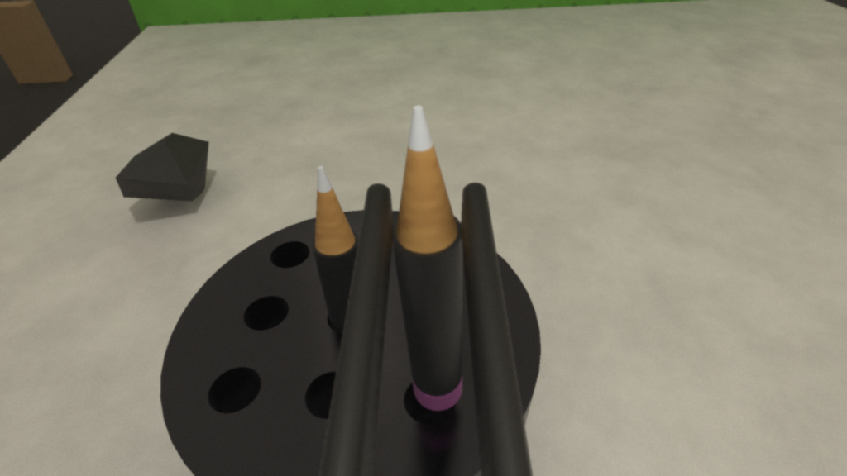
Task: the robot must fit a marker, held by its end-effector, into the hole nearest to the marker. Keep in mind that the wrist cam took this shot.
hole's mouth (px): [429, 399]
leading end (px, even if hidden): [438, 388]
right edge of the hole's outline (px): [456, 399]
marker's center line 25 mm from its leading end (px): [435, 352]
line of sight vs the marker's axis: 28°
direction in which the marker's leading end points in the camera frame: [0.05, 0.72, 0.69]
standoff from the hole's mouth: 10 mm
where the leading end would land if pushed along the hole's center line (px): [438, 402]
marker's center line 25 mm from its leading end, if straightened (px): [438, 349]
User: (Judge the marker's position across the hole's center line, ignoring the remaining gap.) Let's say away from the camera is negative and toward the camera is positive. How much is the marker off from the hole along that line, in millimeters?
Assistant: +1 mm
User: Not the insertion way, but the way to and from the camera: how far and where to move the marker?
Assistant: 1 mm farther from the camera
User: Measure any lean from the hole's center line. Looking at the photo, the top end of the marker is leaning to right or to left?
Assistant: left
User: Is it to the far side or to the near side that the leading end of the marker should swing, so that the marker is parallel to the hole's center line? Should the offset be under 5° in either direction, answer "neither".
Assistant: neither
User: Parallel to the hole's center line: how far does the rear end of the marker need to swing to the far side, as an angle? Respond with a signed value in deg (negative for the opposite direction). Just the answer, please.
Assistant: 3
